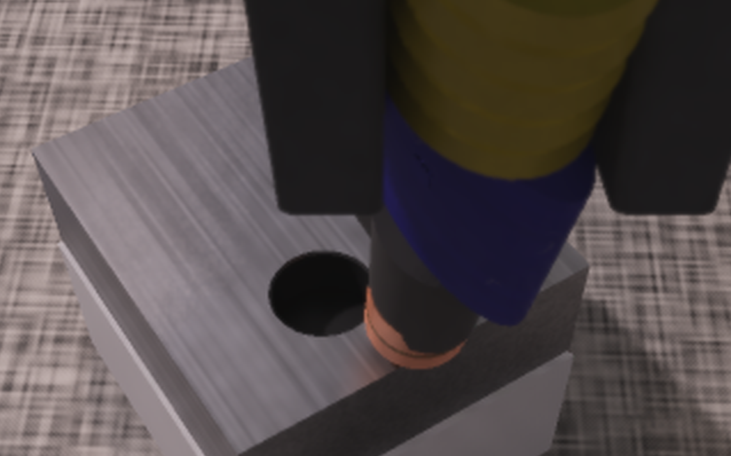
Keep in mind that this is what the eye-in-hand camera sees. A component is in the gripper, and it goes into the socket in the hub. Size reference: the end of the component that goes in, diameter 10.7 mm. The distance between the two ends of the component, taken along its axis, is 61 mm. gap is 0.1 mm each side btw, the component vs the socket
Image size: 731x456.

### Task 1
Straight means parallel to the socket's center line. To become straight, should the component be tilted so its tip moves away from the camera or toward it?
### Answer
It should be tilted so its tip moves toward the camera.
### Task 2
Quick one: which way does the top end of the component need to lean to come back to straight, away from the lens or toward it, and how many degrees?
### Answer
Away from the lens, 16°
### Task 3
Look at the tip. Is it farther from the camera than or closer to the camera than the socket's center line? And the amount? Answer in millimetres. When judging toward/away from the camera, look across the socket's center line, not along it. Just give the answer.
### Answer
closer, 5.1 mm
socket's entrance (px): (323, 292)
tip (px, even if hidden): (417, 320)
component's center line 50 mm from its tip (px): (501, 21)
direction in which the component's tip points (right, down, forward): [-0.06, 0.28, 0.96]
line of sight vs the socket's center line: 39 degrees
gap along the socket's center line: 1.9 mm
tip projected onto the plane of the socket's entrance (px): (416, 331)
